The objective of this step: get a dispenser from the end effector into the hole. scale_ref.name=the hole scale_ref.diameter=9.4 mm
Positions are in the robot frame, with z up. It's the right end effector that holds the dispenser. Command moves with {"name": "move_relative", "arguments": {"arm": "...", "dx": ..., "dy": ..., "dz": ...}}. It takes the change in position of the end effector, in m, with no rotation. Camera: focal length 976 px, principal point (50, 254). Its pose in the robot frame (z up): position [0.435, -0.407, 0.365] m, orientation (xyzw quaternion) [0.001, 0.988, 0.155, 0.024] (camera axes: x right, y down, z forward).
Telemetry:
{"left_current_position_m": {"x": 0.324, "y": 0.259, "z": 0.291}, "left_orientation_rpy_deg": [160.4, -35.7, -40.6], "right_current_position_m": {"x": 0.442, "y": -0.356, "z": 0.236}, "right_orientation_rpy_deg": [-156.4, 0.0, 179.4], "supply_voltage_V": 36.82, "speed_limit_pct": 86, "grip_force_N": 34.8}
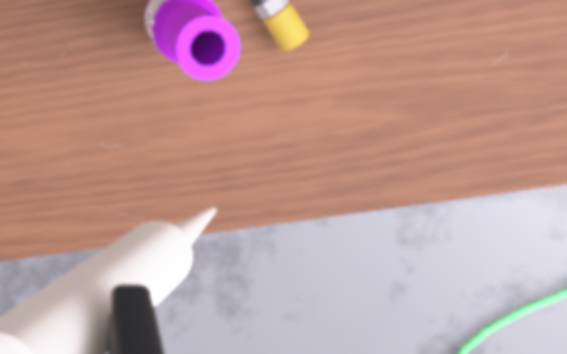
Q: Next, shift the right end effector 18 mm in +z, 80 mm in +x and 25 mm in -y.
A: {"name": "move_relative", "arguments": {"arm": "right", "dx": 0.080, "dy": -0.025, "dz": 0.018}}

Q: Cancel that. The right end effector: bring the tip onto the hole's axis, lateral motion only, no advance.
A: {"name": "move_relative", "arguments": {"arm": "right", "dx": 0.000, "dy": -0.036, "dz": 0.000}}
